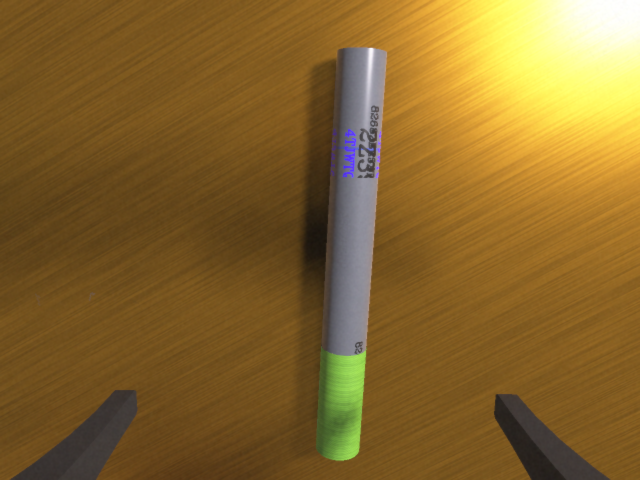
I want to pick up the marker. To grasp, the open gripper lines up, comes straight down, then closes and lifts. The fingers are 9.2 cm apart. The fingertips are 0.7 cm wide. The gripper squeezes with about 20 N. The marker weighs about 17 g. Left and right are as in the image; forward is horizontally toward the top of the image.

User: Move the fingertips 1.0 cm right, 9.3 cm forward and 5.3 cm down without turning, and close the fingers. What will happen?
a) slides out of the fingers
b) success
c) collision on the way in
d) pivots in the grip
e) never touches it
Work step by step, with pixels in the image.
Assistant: Open fingertips: (204, 53) and (488, 57)
Their height above the table: 0.6 cm
Way in: clear.
The fingers overlap it by 1.0 cm from their tips.
Width at the pads: 1.5 cm
Once gripped, the pads press on it head-on.
Weight: about 17 g
Center of mass: (348, 265), 6.9 cm horizontally from the middle of where it's gripped
The pads can hold that.
Answer: b
